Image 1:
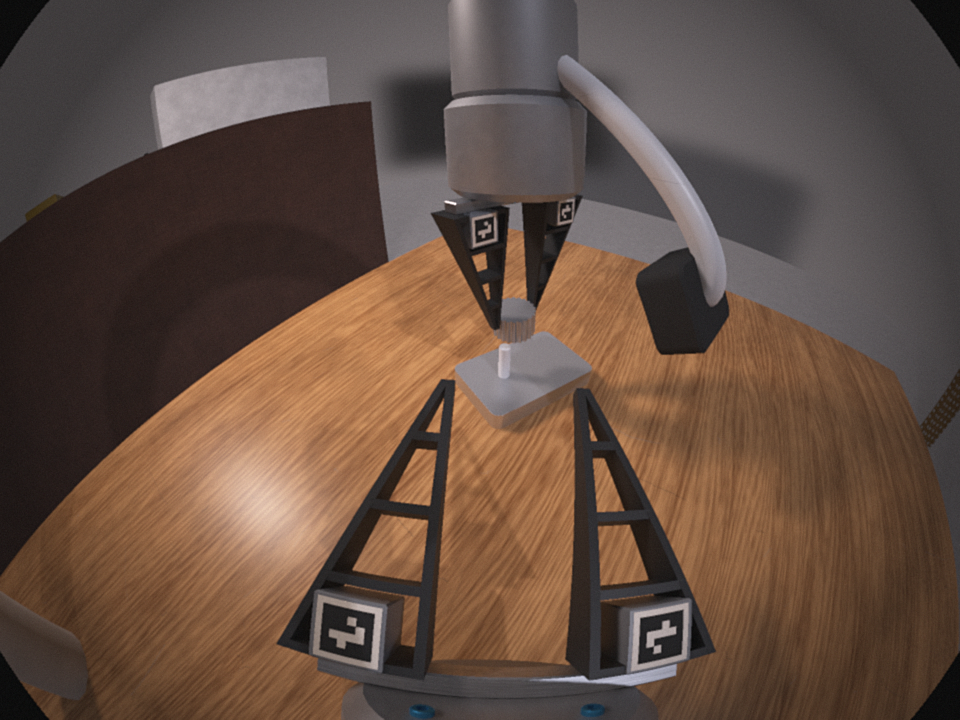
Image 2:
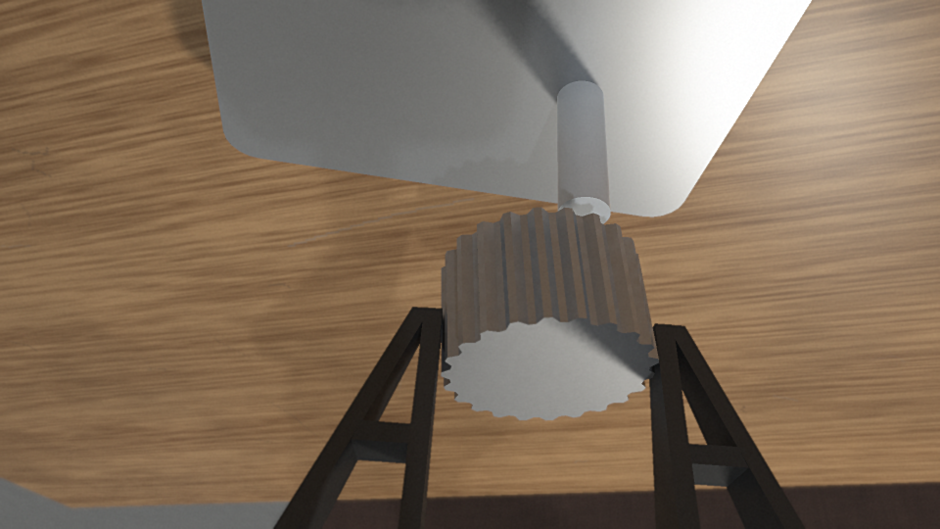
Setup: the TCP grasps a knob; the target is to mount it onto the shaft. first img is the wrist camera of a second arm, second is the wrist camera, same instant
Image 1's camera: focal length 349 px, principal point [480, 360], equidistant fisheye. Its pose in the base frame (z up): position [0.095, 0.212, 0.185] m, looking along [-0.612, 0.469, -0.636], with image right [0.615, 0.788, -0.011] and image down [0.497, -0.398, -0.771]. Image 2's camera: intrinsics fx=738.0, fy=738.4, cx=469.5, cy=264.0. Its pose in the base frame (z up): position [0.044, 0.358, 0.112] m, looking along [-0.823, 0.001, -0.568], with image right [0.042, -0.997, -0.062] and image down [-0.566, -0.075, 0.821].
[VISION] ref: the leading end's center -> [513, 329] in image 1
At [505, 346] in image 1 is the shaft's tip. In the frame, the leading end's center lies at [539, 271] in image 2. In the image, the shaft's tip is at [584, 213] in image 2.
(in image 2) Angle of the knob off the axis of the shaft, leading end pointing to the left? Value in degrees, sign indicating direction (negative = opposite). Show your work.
Leading end at [539, 271]
10 mm back along its center line: [544, 330]
If it were straight, that would be at [538, 331]
The difference has a component of 6.3 px to the right
At about 7.3 px/mm, that's 6.3 / 7.3 = 0.9 mm
Its back end leans asin(0.9 / 10) = 5° that way, so its leading end points to the left
=> 5

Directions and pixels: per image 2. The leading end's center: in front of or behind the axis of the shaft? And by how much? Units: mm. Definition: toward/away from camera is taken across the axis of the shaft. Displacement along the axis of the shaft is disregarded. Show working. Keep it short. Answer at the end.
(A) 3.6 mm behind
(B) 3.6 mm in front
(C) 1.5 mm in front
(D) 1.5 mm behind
Image 2: leading end at [539, 271], shaft at [584, 213]
Image 1: leading end at [513, 329], shaft at [505, 346]
Let g be the gap along the axis, d the offset away from image 2's camera, and s the offset to the right in image 2
s ≈ -6.8 mm
In image 2 it looks 8.0 mm out along the axis: 0.78 g + 0.62 d + 0.02 s = 8.0
In image 1 it looks 5.4 mm across the axis (right is positive): -0.78 d - 0.62 s = 5.4
Solving: g = 11.6 mm, d = -1.5 mm
=> C
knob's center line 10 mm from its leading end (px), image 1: [513, 317]
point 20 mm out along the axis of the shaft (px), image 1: [506, 322]
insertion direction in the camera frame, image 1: [0.01, 0.77, 0.64]
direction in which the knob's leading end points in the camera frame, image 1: [0.06, 0.72, 0.69]
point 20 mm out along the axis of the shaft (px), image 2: [587, 325]
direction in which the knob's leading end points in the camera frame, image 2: [-0.02, -0.81, 0.59]
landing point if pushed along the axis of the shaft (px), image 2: [539, 208]
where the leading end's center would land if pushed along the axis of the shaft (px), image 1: [512, 343]
